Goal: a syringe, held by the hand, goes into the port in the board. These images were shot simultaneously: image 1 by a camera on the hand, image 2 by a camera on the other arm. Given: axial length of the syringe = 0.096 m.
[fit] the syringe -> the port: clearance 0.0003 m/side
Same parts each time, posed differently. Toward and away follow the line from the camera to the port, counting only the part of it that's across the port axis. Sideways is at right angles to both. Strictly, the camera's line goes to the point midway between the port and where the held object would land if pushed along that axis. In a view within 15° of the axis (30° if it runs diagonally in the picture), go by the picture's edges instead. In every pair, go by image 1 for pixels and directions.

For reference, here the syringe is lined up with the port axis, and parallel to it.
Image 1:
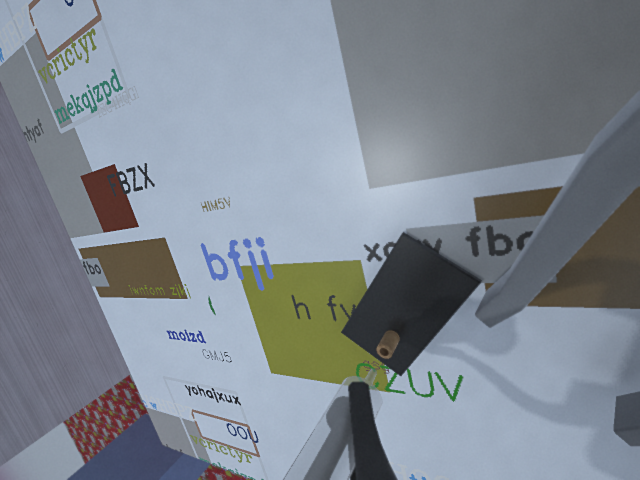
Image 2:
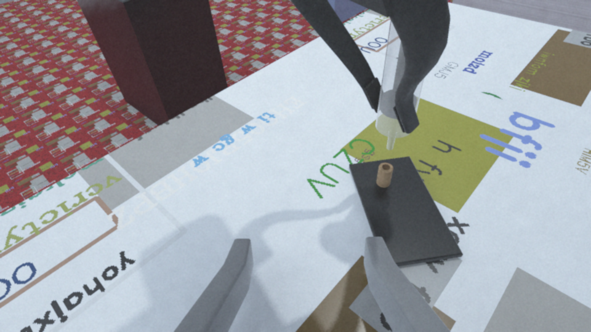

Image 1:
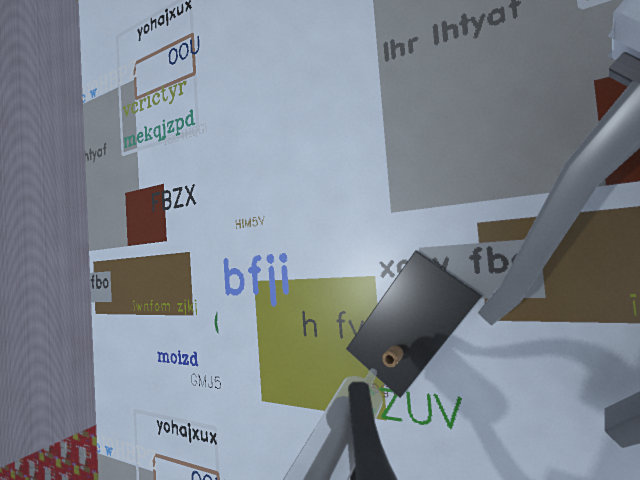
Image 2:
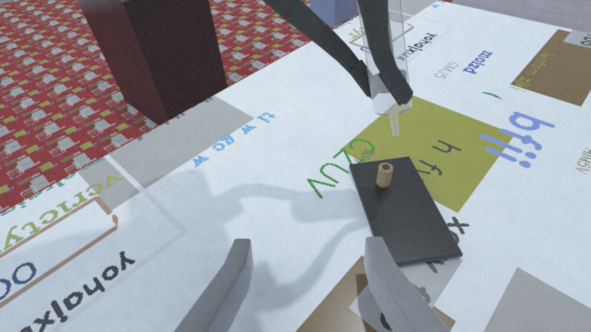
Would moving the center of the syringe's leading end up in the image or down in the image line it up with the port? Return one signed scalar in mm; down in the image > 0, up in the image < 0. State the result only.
2.1
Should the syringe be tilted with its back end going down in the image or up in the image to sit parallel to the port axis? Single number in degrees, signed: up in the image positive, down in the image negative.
20

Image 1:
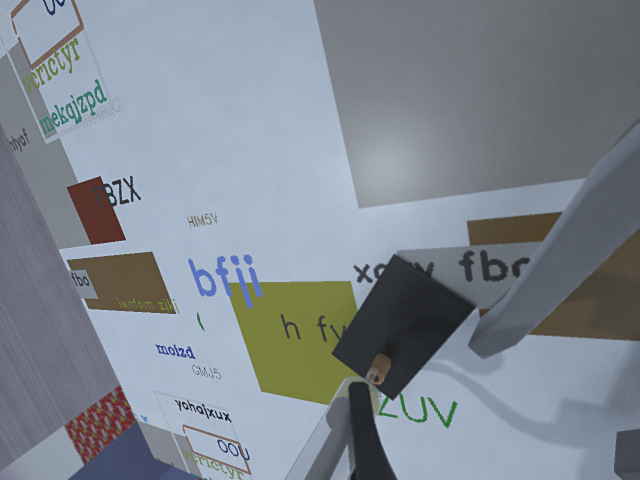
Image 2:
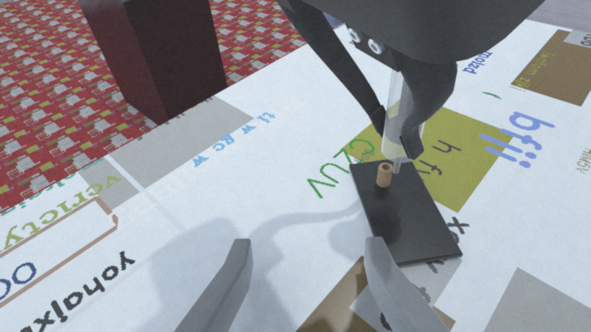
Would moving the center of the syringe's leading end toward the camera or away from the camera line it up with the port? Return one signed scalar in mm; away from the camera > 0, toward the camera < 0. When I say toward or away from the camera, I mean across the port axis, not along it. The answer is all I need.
7.2
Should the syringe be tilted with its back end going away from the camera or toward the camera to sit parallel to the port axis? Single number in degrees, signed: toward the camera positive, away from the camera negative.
2

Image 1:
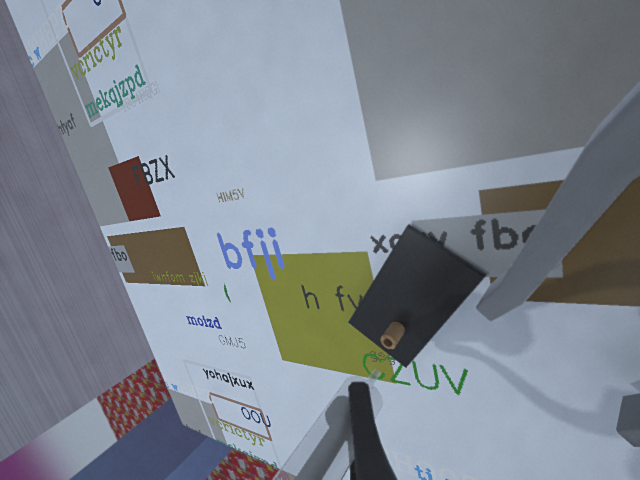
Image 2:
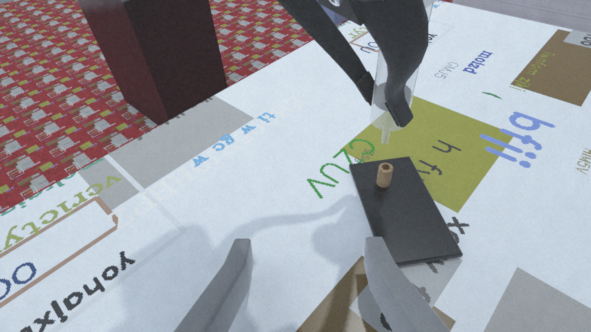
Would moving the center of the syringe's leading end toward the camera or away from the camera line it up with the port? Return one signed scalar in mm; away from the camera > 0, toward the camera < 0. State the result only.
-0.9
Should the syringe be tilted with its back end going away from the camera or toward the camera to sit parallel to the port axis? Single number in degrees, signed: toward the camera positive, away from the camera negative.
0

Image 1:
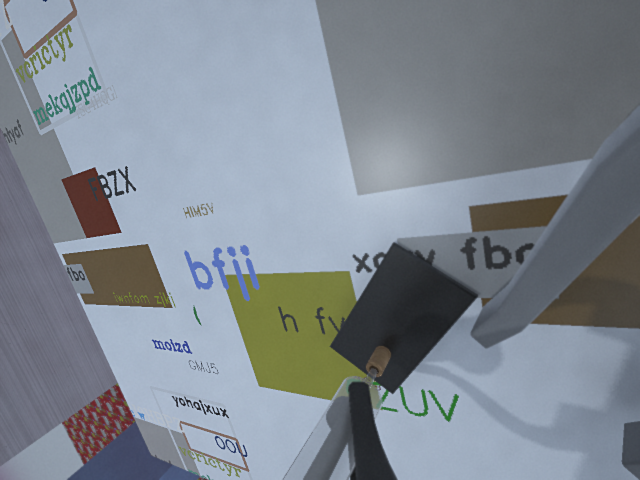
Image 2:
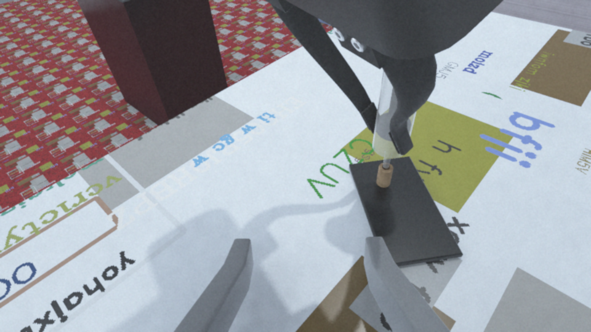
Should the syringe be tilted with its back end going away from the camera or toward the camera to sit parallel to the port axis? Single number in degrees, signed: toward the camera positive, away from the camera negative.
0

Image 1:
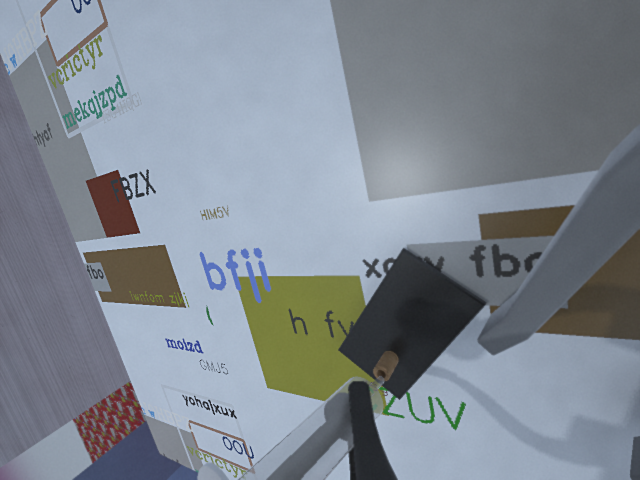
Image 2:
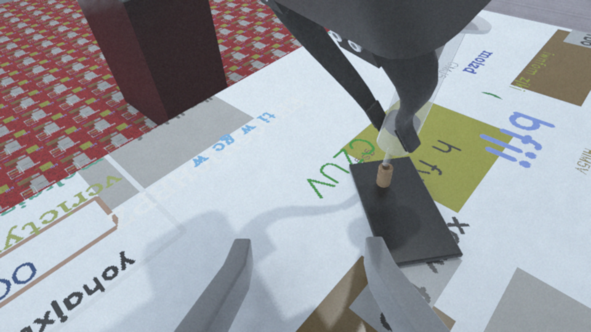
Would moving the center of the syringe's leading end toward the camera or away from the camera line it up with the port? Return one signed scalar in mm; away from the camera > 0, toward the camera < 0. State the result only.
0.9
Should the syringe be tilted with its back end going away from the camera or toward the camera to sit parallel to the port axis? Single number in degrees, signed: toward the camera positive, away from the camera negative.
-2
